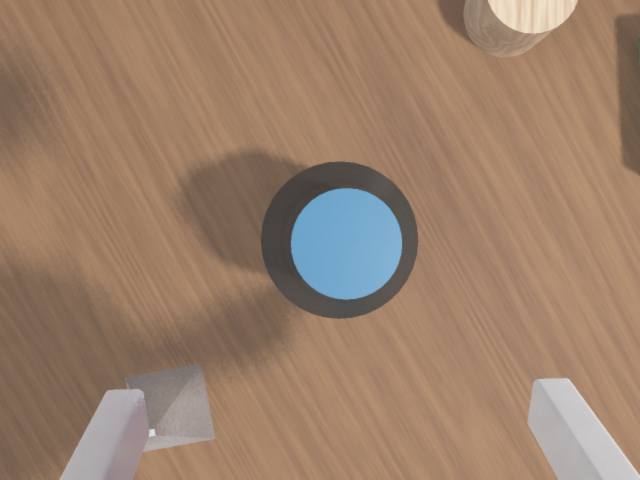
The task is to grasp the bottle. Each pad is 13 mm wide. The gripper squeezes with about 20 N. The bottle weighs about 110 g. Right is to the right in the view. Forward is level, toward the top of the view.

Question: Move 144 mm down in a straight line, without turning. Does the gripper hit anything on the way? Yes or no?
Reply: Yes
